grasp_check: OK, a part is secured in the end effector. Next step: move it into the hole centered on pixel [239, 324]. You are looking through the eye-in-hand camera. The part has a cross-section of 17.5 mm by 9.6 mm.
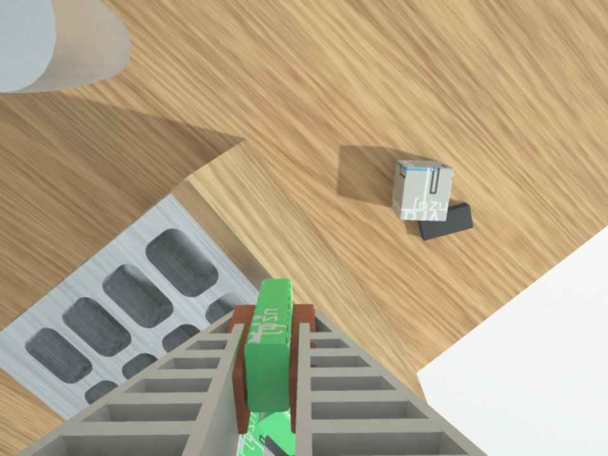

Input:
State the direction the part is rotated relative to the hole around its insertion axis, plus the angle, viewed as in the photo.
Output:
clockwise, 36.3°

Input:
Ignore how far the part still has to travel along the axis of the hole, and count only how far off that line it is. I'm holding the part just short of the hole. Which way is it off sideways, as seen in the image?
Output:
Right.

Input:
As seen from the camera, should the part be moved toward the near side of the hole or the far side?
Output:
far

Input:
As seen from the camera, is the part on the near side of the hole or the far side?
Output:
near

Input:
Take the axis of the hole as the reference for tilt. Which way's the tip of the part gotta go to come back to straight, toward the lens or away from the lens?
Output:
Toward
